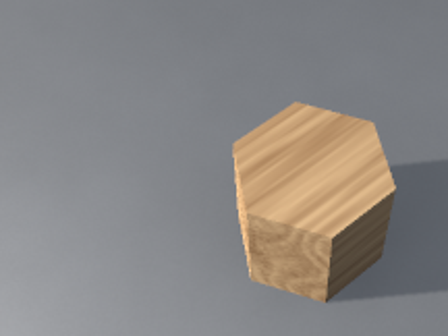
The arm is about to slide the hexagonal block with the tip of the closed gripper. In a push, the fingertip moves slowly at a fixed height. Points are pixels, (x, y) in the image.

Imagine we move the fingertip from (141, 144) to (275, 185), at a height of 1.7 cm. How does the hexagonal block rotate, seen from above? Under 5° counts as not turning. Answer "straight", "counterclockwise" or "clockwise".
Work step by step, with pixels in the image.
In the image, it goes mostly right.
The center of mass is at (310, 203). Projected to the push's height, it's at (311, 196).
The push's line passes through the center of mass.
Pushing right, through the center of mass, slides it with almost no turn.
Answer: straight
